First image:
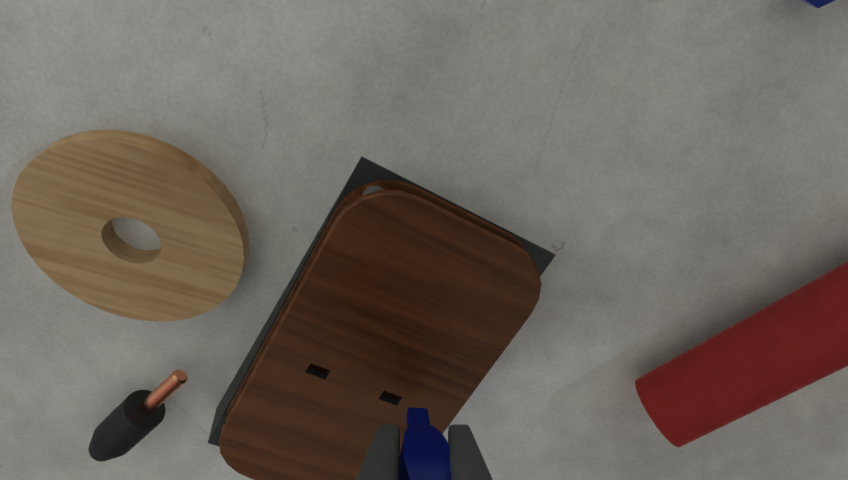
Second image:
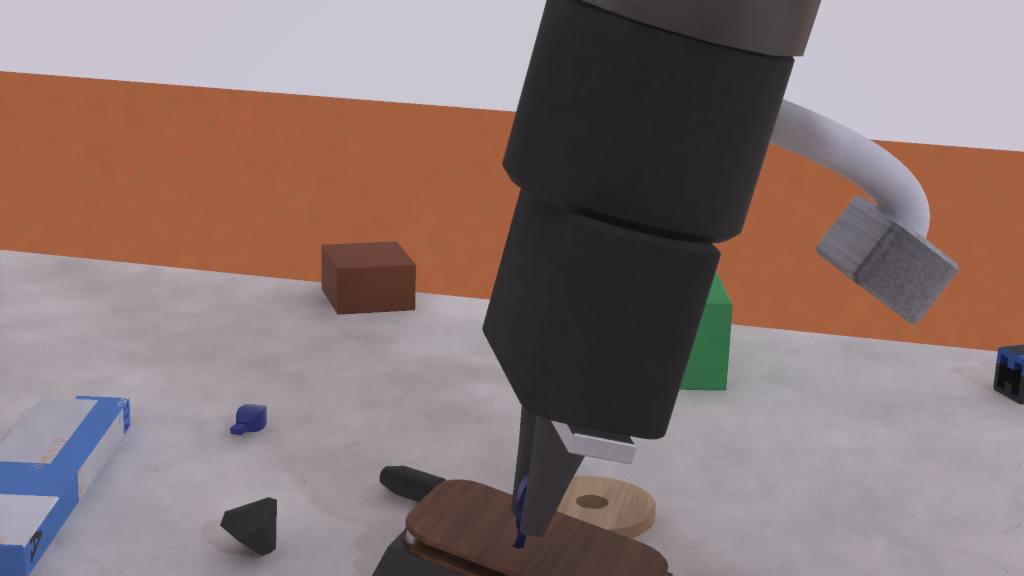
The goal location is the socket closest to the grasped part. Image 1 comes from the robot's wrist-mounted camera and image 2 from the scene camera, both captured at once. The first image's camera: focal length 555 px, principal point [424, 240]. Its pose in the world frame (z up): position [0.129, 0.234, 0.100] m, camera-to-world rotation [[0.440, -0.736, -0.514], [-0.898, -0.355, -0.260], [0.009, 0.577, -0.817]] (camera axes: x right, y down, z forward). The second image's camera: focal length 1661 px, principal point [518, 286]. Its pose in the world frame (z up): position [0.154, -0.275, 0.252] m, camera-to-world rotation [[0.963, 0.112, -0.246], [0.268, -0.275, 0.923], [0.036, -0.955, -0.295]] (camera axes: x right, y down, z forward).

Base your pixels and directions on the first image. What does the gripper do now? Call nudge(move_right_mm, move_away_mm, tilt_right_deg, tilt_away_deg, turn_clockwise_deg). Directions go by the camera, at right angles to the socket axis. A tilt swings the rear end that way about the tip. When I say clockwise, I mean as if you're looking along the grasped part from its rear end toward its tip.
nudge(-5.7, -1.7, 0, 0, 20)
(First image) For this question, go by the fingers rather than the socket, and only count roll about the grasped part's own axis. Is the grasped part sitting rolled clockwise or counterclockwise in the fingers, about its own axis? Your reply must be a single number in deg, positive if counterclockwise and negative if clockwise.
-10
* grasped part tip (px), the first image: [416, 411]
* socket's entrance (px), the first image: [390, 398]
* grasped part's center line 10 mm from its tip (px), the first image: [421, 445]
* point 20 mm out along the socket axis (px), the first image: [395, 467]
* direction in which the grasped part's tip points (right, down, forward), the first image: [-0.10, -0.44, 0.89]
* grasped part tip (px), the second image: [519, 544]
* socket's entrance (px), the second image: [518, 544]
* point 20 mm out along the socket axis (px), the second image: [531, 490]
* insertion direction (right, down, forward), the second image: [-0.21, 0.91, 0.35]
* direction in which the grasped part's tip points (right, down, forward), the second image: [-0.21, 0.91, 0.35]
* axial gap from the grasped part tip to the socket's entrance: 4 mm
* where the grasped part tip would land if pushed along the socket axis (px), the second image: [517, 553]
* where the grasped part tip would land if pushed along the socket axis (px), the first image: [415, 400]
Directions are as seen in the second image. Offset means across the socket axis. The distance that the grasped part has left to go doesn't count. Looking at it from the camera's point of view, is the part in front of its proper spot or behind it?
front
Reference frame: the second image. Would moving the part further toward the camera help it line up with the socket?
No
